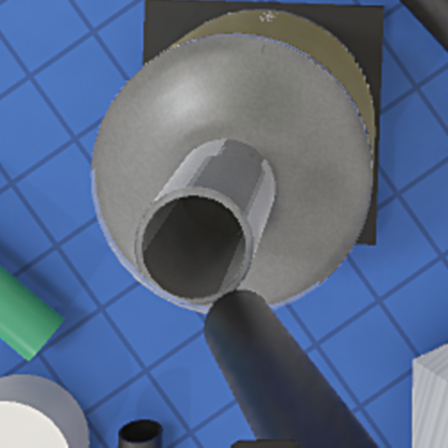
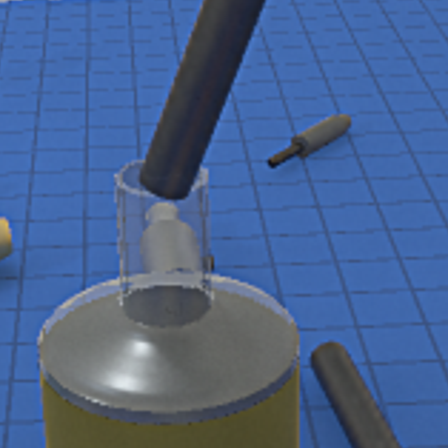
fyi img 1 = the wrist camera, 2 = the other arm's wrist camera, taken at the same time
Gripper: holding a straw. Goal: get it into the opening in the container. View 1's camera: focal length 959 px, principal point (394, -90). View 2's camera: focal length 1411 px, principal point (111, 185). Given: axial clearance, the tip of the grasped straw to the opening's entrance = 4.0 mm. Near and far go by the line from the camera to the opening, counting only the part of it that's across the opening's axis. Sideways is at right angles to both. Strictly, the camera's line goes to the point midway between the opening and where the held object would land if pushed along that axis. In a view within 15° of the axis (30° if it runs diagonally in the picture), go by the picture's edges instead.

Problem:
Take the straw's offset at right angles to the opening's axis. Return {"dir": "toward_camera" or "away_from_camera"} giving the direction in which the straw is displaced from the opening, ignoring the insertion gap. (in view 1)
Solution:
{"dir": "away_from_camera"}
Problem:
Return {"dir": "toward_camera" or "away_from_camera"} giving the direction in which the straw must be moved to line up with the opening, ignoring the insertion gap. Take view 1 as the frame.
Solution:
{"dir": "toward_camera"}
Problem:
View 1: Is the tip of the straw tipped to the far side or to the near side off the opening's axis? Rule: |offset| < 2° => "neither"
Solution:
far side
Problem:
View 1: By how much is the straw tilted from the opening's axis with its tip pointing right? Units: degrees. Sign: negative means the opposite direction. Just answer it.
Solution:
-16.0
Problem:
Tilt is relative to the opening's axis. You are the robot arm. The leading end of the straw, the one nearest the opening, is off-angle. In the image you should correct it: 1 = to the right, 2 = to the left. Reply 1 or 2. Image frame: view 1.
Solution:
1
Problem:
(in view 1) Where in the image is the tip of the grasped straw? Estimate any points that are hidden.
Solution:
(237, 324)
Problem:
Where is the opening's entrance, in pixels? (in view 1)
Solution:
(193, 247)
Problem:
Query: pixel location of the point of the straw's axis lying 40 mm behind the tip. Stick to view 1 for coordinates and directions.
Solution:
(305, 430)
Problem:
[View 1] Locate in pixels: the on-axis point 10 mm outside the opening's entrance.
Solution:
(180, 271)
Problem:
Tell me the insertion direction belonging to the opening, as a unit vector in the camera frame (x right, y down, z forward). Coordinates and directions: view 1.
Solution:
[-0.01, -0.02, 1.00]
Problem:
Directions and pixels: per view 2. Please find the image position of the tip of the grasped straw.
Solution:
(164, 184)
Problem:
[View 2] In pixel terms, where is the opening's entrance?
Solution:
(161, 174)
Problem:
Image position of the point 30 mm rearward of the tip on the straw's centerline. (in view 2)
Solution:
(213, 54)
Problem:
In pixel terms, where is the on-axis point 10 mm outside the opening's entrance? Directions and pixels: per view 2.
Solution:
(159, 130)
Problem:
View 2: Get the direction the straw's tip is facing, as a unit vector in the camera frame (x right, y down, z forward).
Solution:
[-0.29, 0.81, 0.51]
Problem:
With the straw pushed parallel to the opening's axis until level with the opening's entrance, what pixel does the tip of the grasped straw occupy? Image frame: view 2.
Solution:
(164, 202)
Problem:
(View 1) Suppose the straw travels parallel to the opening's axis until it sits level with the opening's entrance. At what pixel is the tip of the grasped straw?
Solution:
(241, 313)
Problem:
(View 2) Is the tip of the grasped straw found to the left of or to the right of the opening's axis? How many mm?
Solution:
right, 0.4 mm
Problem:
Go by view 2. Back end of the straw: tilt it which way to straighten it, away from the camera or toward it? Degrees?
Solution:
Away from the camera, 6.5°
